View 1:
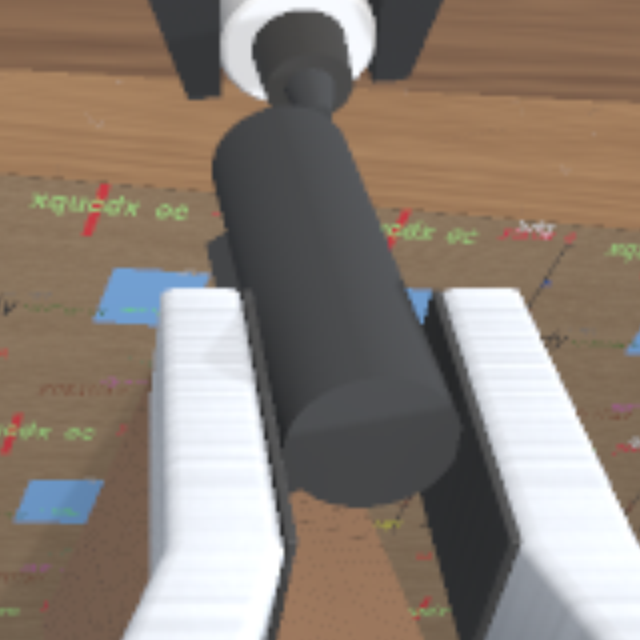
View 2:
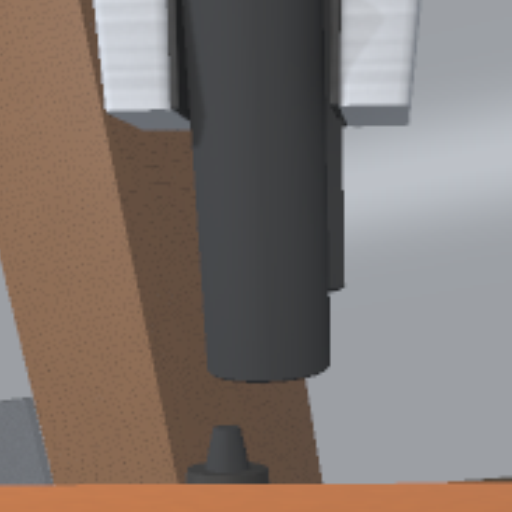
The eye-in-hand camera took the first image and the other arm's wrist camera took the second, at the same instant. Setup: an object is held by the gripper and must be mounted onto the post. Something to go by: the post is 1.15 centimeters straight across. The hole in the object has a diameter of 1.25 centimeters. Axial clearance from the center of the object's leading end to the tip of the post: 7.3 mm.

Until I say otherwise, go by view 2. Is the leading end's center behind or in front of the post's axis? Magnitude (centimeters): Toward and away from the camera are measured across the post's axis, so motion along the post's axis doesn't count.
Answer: In front, 0.03 cm
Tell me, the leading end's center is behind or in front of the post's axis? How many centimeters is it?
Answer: In front, 0.03 cm
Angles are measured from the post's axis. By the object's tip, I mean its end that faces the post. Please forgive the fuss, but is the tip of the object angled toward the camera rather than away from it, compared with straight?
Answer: No
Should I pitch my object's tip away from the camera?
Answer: No.
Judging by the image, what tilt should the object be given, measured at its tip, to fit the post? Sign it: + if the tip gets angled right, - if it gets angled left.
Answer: -2.4°
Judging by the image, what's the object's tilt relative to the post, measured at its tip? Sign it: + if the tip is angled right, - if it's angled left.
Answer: 2.4°
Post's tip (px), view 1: [316, 116]
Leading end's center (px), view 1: [279, 162]
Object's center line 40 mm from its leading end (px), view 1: [365, 423]
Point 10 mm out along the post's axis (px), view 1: [332, 175]
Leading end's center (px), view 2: [269, 368]
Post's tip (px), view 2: [226, 427]
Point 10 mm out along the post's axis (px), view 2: [225, 346]
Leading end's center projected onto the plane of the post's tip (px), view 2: [269, 427]
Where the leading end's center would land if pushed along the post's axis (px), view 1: [270, 119]
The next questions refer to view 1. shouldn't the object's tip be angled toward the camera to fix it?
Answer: yes
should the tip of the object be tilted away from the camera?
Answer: no
